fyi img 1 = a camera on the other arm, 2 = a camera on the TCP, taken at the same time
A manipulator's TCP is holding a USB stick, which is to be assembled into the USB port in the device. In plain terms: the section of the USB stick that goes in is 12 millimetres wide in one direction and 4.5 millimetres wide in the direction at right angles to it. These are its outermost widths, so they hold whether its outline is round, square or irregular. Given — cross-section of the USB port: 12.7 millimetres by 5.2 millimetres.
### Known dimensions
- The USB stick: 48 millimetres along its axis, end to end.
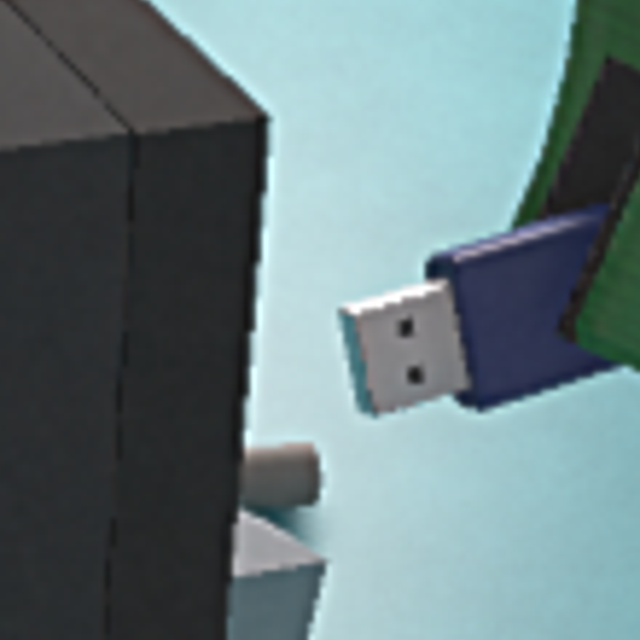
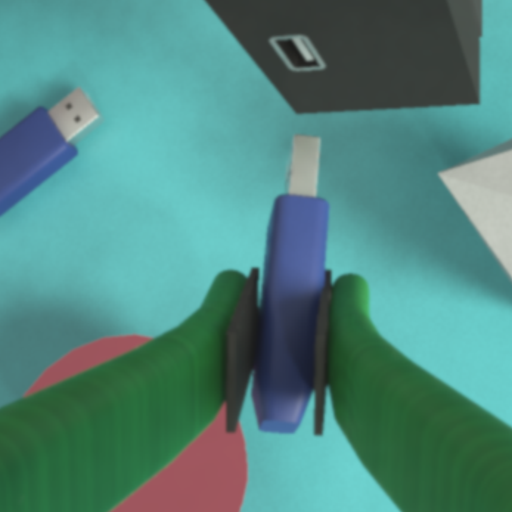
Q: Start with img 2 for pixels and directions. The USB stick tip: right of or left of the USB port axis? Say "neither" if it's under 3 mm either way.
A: neither

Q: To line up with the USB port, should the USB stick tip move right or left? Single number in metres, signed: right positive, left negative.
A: -0.002

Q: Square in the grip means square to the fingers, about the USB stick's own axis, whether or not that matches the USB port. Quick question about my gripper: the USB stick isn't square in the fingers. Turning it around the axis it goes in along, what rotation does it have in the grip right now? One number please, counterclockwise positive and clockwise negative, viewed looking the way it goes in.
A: -9°

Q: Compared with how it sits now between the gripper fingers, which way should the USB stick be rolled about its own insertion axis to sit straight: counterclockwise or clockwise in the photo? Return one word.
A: counterclockwise

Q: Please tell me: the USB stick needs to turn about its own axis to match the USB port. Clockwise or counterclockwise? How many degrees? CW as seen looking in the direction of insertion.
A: 23° counterclockwise

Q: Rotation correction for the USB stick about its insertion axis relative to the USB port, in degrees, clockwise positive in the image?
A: -23

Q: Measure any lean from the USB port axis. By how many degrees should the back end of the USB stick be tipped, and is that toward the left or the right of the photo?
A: 2°, toward the right.

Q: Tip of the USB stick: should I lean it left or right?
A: Left.

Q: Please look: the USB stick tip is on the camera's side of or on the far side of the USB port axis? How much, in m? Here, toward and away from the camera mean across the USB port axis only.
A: 0.001 m to the camera's side

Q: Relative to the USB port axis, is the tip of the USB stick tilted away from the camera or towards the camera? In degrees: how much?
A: 7° away

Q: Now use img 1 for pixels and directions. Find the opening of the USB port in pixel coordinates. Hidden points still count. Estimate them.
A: [208, 399]

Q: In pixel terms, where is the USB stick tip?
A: [355, 363]

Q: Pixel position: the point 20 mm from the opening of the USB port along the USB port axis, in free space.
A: [377, 369]

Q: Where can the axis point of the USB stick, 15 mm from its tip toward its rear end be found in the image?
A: [475, 327]

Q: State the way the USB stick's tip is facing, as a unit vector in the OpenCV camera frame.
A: [-0.95, 0.23, -0.23]

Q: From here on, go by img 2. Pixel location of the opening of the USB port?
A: [298, 53]

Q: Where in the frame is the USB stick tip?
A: [303, 149]

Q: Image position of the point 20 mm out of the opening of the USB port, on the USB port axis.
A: [292, 159]

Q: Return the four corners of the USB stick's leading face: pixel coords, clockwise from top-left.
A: [294, 133], [320, 136], [311, 165], [286, 162]

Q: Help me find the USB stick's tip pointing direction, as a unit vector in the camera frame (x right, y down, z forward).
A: [0.06, -0.92, 0.40]

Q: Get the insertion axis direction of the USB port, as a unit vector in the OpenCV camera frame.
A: [0.04, -0.96, 0.28]

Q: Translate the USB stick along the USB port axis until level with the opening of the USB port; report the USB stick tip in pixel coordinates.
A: [308, 52]

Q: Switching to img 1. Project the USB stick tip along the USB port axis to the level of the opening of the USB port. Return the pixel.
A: [201, 390]

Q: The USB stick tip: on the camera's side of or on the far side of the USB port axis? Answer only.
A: Far side
